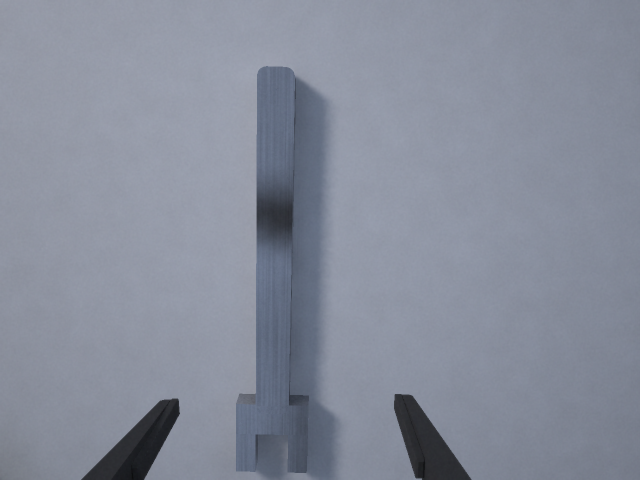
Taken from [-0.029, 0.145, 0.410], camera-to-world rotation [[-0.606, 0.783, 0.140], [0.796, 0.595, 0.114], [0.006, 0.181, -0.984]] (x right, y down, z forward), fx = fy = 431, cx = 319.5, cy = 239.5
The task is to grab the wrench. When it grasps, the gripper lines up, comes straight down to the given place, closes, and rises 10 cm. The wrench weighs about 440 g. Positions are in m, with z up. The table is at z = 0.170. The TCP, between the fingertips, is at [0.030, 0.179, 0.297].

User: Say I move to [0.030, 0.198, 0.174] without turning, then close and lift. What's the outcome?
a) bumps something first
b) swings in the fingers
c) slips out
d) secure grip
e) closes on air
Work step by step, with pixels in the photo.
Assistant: Open fingertips: [275, 301] and [382, 299]
Their height above the table: 0.004 m
Way in: a finger hits the wrench at [273, 309].
Answer: a

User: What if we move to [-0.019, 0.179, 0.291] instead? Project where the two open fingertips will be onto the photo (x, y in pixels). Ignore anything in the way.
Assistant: [284, 265] and [500, 261]

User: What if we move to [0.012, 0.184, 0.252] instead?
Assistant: [253, 310] and [412, 307]

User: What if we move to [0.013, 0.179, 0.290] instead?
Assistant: [220, 349] and [426, 345]

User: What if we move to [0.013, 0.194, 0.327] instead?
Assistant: [237, 460] and [519, 454]

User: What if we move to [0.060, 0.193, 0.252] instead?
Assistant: [201, 414] and [353, 411]

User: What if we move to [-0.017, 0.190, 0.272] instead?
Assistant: [310, 273] and [495, 269]

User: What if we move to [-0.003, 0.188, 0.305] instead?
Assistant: [269, 345] and [506, 341]
